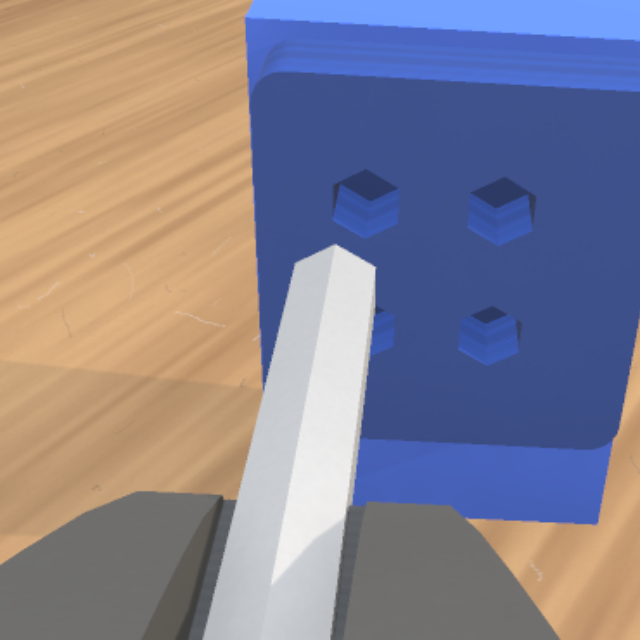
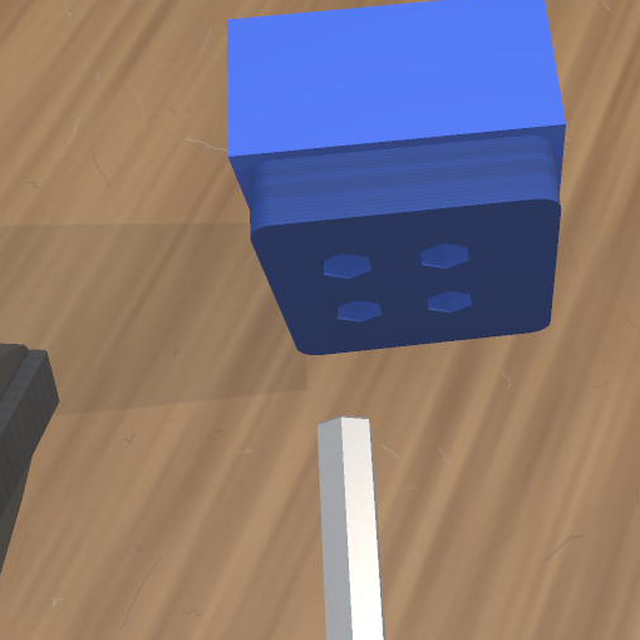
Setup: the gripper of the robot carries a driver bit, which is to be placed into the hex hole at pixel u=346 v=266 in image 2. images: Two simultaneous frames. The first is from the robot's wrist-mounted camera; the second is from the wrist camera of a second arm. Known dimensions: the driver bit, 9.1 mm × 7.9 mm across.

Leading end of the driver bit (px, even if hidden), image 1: (336, 282)
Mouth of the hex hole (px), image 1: (365, 204)
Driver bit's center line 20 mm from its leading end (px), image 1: (315, 397)
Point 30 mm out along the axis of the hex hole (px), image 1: (346, 330)
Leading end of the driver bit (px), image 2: (344, 423)
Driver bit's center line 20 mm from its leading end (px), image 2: (351, 552)
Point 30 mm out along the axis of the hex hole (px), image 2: (355, 431)
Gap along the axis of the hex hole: 31 mm
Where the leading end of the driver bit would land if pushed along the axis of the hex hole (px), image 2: (335, 250)
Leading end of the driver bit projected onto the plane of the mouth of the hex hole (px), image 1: (358, 159)
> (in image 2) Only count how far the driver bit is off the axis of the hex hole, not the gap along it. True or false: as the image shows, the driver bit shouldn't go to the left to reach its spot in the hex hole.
True
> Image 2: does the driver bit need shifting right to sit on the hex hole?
yes
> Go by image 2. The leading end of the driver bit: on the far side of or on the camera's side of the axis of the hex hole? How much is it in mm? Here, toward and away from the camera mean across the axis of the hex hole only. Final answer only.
6 mm to the camera's side
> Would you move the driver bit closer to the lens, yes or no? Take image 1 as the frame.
No
